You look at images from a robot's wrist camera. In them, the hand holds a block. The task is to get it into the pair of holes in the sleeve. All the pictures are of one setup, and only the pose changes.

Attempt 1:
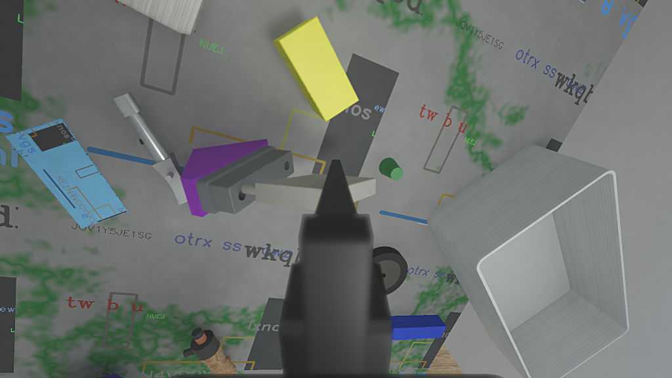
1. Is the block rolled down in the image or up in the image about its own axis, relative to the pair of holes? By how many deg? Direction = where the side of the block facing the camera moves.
17° up
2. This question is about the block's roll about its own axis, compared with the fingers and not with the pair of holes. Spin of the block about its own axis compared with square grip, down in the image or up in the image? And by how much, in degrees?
15° up
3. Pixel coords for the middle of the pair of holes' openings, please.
[266, 179]
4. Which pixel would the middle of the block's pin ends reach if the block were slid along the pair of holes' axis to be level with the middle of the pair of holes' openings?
[268, 184]
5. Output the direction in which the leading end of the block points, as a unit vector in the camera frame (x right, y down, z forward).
[-0.88, -0.08, 0.47]
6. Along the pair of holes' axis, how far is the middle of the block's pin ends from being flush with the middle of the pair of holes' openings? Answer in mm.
2.0 mm

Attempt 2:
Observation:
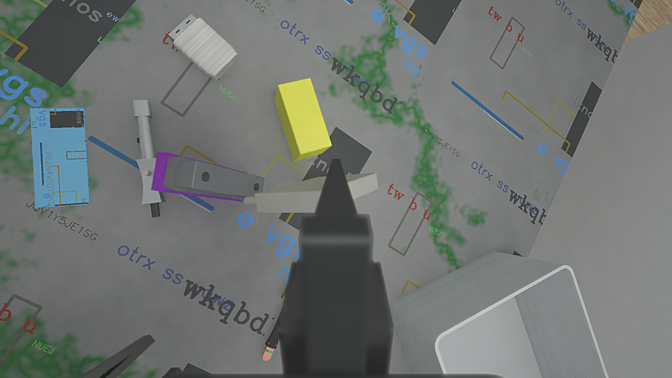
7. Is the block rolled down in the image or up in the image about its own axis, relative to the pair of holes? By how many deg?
18° down
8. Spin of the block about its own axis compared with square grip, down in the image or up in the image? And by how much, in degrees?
11° up
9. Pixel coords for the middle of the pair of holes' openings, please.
[233, 182]
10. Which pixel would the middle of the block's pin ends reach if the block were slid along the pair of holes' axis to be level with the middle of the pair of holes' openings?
[237, 189]
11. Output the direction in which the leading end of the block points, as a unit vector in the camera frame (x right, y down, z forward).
[-0.84, 0.04, 0.54]
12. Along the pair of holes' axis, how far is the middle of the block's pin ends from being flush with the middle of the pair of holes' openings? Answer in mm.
30.0 mm

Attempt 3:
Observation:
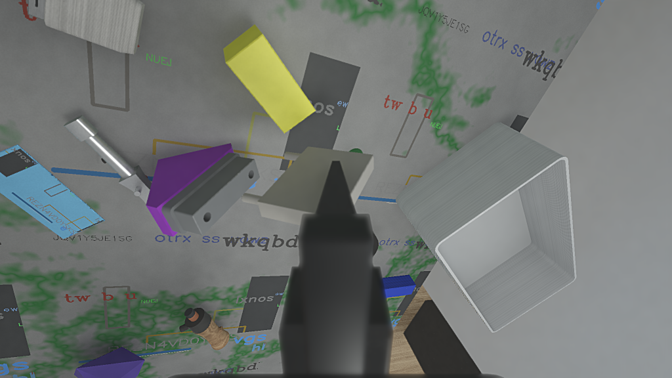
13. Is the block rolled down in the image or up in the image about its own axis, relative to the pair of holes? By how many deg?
1° up
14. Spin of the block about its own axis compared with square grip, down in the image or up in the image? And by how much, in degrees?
13° down
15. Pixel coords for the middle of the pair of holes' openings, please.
[231, 194]
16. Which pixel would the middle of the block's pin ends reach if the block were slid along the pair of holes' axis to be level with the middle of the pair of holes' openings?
[229, 168]
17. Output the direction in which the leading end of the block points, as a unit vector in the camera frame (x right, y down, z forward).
[-0.92, -0.16, 0.35]
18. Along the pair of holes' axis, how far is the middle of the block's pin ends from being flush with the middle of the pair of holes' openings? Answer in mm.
27.0 mm

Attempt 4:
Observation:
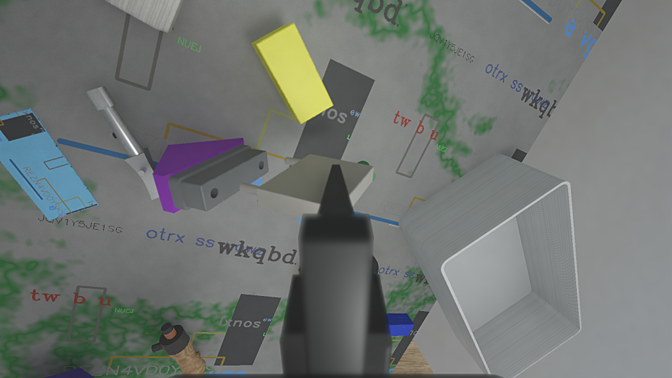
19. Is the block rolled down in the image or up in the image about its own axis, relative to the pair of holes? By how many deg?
1° up
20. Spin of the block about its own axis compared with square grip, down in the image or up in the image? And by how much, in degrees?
0°
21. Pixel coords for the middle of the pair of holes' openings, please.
[240, 177]
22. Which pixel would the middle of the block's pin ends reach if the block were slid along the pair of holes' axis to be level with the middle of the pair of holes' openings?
[238, 167]
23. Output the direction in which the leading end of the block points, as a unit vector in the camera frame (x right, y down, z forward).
[-0.92, -0.21, 0.32]
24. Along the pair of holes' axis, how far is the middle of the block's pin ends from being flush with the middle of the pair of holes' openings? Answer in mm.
20.0 mm

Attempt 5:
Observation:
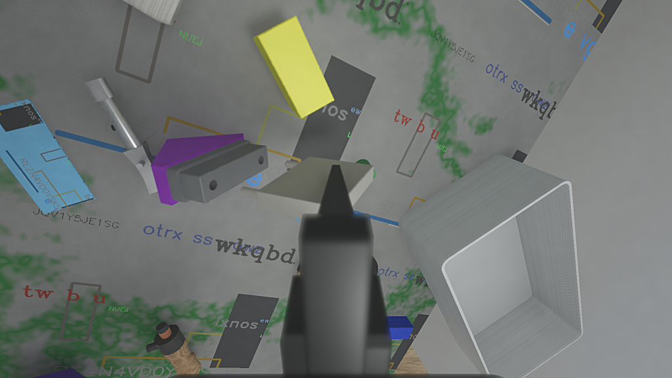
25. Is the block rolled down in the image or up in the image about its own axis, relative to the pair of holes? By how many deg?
0°
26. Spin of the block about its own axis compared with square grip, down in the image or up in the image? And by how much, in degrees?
0°
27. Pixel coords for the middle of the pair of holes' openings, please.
[239, 171]
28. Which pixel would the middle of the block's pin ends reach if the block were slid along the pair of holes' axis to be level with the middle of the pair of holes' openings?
[239, 171]
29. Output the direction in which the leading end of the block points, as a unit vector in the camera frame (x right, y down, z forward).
[-0.92, -0.16, 0.35]
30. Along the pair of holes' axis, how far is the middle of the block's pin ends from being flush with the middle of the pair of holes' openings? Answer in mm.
19.5 mm

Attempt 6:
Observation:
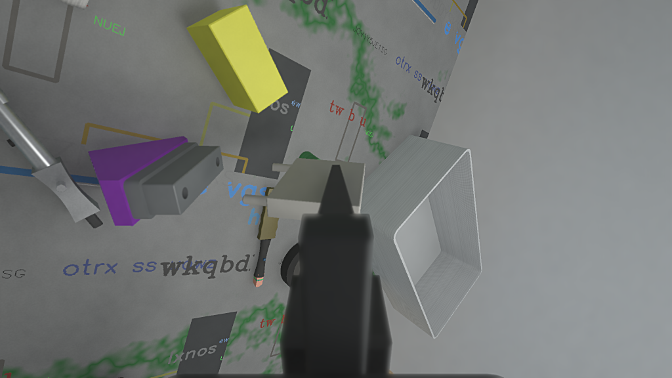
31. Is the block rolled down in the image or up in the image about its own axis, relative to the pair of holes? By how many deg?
0°
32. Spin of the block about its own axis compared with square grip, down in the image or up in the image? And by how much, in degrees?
0°
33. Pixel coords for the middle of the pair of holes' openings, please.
[203, 175]
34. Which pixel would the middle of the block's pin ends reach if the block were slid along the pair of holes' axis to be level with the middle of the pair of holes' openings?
[204, 181]
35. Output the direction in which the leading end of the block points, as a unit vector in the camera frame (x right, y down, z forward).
[-0.99, -0.09, 0.10]
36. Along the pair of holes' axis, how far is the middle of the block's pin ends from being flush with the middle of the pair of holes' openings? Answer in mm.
30.7 mm

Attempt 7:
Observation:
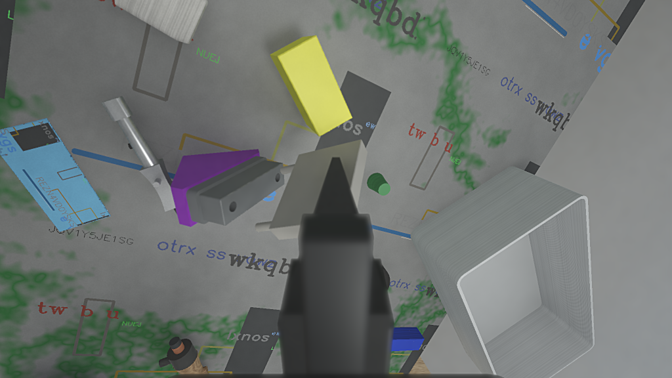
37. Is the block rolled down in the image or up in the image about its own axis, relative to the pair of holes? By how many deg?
25° down
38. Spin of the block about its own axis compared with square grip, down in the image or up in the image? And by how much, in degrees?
25° down
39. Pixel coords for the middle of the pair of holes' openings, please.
[257, 190]
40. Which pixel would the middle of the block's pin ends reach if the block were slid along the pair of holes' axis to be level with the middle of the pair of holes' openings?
[257, 194]
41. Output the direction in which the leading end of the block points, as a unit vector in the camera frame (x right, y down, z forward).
[-0.89, 0.16, 0.43]
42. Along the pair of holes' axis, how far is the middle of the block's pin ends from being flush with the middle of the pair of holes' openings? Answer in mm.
9.0 mm

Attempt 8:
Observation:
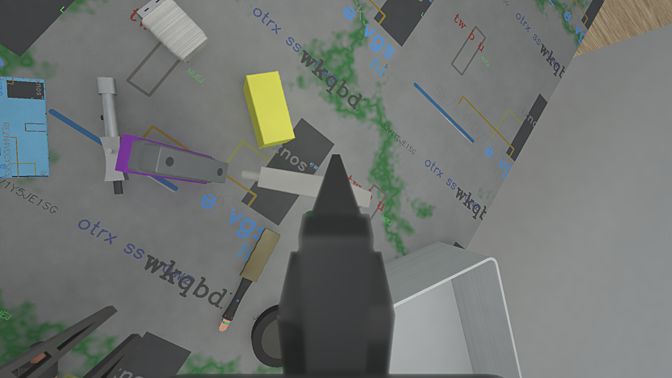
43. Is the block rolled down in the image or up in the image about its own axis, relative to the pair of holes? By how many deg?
1° up
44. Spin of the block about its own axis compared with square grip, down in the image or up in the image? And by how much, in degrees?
29° up
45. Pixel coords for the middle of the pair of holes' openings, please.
[197, 167]
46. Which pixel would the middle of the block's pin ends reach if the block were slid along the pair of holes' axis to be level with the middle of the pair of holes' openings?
[188, 165]
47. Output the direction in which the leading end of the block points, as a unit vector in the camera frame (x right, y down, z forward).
[-0.92, -0.16, 0.35]
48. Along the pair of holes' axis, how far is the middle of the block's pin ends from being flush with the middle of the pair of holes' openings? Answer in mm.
61.5 mm
